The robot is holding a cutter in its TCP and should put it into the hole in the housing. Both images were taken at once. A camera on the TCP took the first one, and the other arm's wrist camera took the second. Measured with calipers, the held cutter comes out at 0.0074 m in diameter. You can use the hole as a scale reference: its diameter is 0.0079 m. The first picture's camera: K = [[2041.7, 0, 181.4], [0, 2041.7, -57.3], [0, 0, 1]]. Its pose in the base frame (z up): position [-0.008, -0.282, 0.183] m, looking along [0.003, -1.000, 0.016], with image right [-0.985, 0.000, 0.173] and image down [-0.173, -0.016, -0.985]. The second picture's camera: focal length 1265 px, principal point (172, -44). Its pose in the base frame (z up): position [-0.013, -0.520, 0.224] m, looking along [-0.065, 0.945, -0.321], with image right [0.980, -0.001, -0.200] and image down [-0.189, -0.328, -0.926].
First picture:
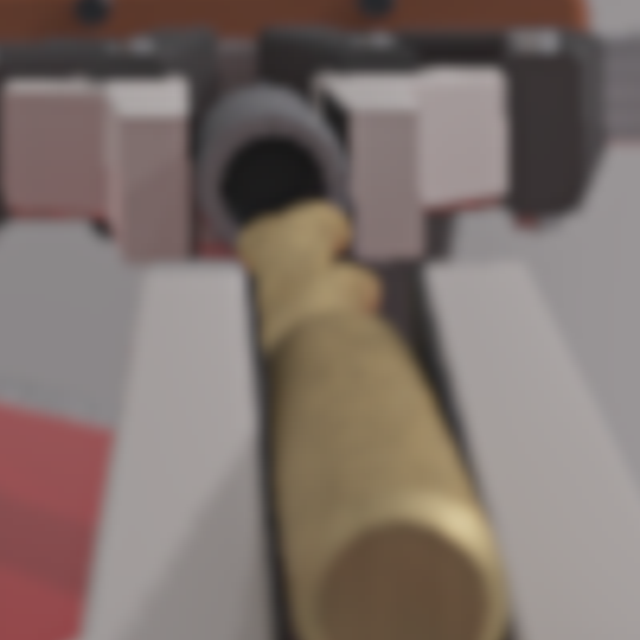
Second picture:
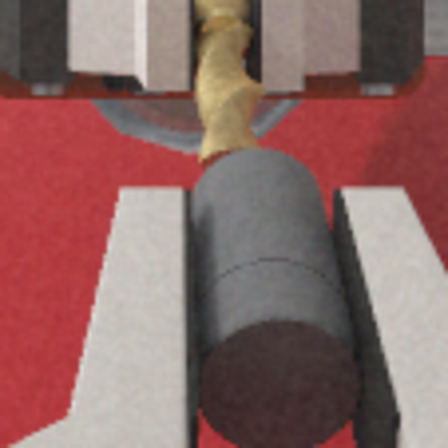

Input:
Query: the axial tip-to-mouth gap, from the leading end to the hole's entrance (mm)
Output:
11 mm
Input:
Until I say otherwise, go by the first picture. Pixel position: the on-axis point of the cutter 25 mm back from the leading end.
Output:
(321, 329)
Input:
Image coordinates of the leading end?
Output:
(294, 240)
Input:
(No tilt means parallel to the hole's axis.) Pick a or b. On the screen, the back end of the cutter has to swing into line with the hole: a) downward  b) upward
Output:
b
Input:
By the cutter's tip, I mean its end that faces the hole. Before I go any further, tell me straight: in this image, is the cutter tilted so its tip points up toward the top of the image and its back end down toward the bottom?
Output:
Yes
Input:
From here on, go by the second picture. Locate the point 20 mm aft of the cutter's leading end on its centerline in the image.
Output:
(230, 86)
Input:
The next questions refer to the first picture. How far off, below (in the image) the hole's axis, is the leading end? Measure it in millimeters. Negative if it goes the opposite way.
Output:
2
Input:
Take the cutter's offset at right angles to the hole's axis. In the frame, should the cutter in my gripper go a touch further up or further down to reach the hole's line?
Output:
up
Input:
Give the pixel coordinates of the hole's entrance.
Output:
(273, 187)
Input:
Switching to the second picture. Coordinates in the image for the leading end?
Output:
(239, 165)
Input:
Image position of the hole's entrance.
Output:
(256, 205)
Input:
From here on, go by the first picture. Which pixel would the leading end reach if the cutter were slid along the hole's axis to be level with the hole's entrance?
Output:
(285, 217)
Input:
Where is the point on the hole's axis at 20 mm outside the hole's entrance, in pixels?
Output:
(287, 225)
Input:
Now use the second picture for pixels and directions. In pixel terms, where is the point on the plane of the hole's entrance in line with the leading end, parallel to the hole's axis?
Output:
(246, 228)
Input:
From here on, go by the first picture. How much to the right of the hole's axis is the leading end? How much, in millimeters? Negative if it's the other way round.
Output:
1
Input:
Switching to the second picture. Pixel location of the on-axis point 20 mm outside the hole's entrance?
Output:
(244, 103)
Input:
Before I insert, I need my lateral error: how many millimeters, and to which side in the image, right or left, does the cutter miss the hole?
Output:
1 mm, left
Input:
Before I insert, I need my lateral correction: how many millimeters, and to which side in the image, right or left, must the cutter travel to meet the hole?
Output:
1 mm, right
